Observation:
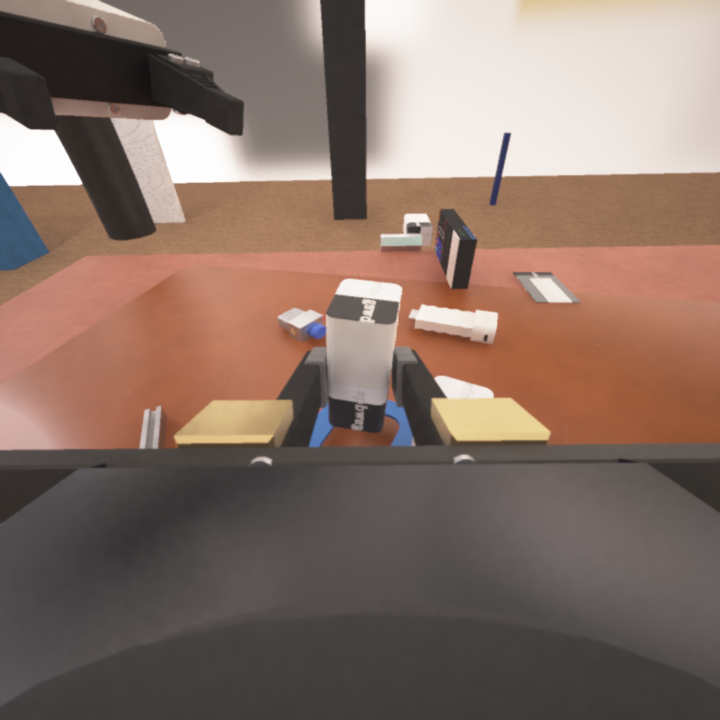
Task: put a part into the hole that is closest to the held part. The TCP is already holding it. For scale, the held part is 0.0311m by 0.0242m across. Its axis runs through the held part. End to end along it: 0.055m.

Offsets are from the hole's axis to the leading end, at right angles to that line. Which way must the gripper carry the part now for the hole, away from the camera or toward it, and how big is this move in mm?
Toward the camera, 1.9 mm.
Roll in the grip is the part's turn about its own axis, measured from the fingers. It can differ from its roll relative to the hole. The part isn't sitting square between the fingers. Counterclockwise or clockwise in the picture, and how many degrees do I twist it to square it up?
Counterclockwise, 10°
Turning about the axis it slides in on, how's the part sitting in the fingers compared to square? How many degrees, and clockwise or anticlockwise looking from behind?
10 degrees clockwise
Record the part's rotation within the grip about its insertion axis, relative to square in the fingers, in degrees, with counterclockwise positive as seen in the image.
-10°
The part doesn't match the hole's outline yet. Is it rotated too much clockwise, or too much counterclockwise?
It's rotated too much counterclockwise.
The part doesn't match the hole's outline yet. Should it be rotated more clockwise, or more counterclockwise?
It should be rotated more clockwise.
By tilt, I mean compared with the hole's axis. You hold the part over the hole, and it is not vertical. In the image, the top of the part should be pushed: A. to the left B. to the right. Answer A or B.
A
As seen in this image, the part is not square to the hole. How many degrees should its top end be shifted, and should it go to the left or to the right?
3 degrees, to the left
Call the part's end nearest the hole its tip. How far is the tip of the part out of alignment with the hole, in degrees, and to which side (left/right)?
3 degrees, left
